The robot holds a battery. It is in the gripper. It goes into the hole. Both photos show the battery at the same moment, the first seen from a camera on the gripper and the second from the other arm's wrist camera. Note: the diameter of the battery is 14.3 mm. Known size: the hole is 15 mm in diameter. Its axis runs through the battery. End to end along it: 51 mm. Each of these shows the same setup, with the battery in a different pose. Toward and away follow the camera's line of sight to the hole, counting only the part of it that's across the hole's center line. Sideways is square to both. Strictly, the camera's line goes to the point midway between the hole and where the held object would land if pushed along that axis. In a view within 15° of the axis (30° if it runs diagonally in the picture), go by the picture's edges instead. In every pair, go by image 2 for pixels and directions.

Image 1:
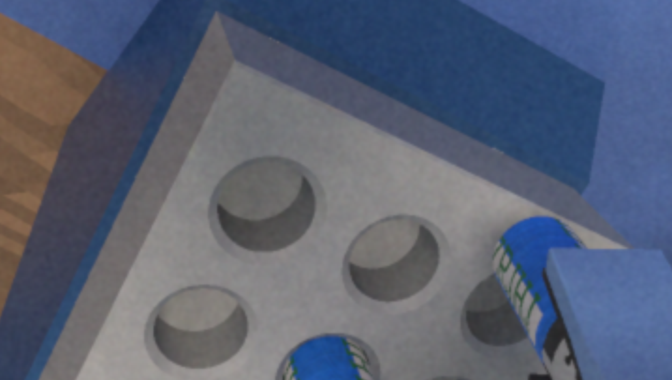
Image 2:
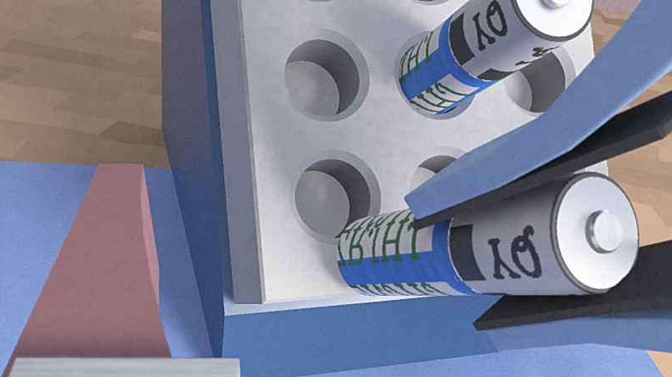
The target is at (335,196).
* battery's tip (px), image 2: (370,256)
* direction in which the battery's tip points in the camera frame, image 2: [-0.42, 0.08, 0.90]

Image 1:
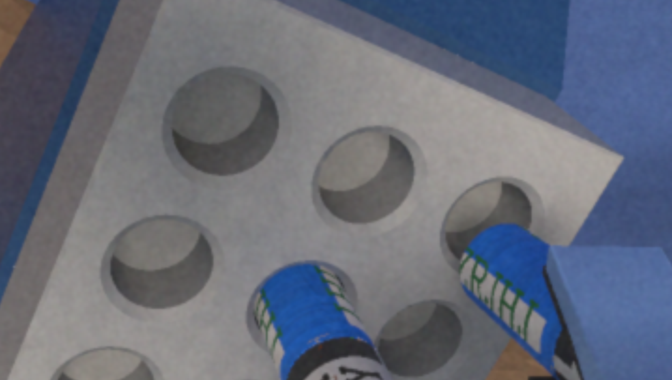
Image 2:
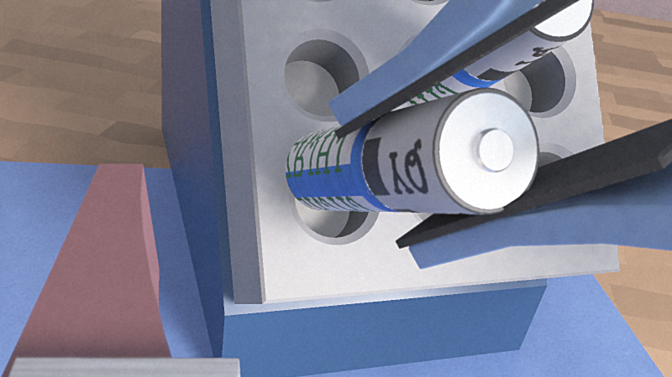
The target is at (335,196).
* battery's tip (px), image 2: (322,171)
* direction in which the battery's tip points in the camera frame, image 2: [-0.34, -0.05, 0.94]

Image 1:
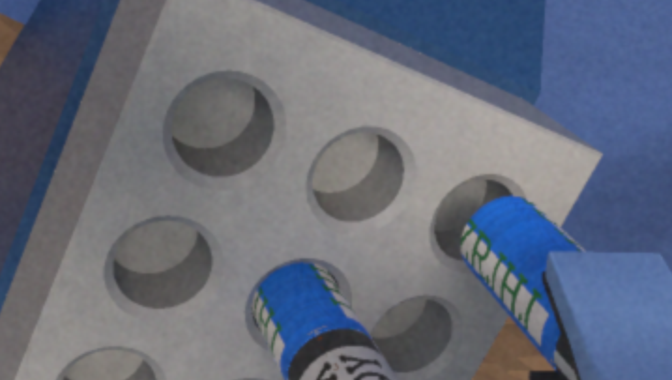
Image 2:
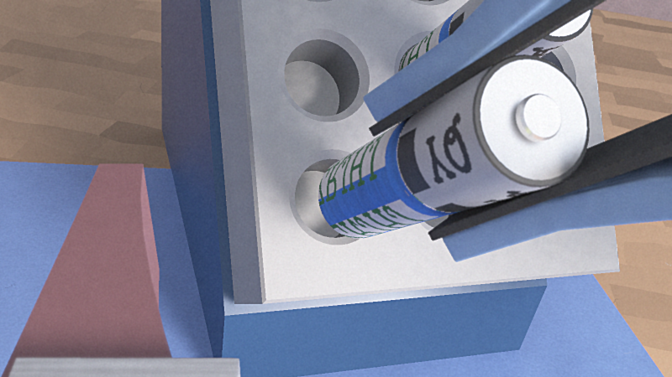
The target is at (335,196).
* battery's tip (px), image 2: (356,198)
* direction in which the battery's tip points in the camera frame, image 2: [-0.28, 0.10, 0.95]
